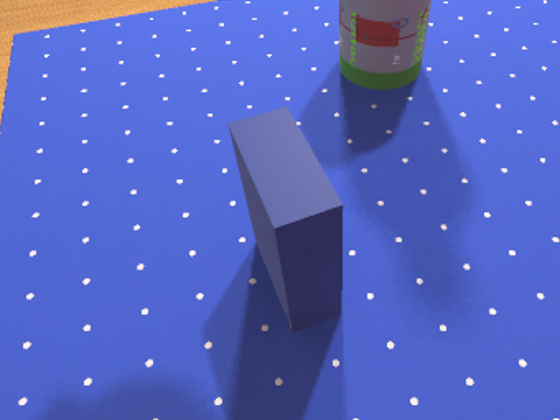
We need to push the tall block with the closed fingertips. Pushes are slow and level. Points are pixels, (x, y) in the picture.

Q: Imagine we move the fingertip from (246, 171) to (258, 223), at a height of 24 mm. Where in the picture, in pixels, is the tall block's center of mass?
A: (290, 227)

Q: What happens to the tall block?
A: It slides, and turns counterclockwise by about 5° (seen from above).
